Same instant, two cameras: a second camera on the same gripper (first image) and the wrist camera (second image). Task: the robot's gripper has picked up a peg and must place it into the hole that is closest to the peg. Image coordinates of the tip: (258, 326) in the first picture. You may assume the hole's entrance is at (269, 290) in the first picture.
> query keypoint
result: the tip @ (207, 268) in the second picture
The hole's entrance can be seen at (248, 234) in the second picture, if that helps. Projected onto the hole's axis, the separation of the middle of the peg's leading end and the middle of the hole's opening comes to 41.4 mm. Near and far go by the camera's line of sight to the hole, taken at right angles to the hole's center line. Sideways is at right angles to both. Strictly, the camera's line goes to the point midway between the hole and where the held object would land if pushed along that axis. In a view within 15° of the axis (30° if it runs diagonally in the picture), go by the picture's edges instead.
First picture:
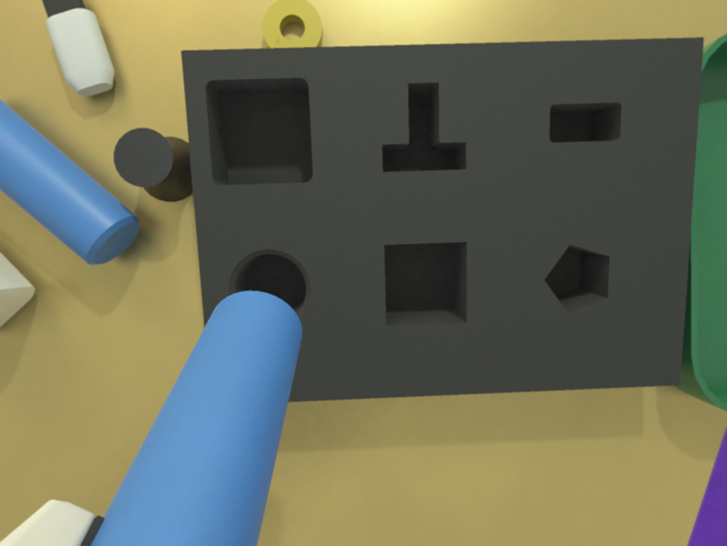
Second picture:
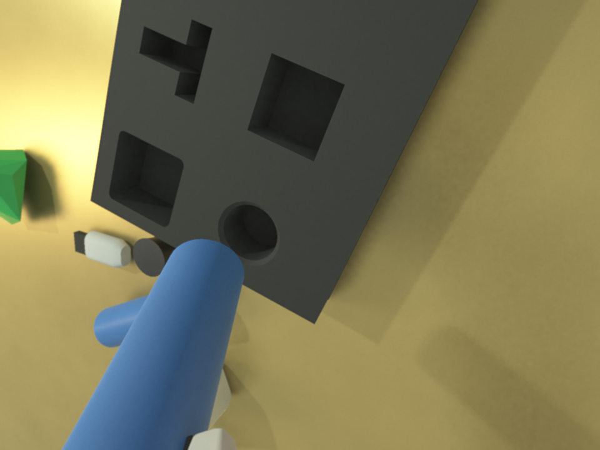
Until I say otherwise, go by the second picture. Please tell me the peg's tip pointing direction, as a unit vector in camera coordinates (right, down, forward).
[0.01, -0.48, 0.88]
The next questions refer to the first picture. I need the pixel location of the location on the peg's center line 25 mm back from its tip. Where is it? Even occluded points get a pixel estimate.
(236, 385)
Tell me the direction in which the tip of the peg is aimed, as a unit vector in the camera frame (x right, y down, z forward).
[0.01, -0.48, 0.88]
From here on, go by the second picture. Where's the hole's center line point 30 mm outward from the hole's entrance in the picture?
(214, 259)
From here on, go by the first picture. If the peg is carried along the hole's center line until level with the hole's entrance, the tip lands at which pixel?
(279, 298)
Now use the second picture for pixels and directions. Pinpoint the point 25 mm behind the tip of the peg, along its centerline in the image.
(188, 316)
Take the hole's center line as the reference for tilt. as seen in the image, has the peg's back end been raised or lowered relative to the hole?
it's been lowered.
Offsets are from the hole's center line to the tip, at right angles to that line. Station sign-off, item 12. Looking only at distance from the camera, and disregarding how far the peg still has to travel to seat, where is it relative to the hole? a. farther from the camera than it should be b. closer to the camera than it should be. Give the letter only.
b
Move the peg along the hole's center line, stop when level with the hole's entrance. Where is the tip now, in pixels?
(256, 231)
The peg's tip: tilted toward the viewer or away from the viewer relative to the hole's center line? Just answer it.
Away
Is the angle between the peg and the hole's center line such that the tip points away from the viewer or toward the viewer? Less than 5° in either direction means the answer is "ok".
Away
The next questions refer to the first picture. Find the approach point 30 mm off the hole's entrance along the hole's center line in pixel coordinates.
(253, 307)
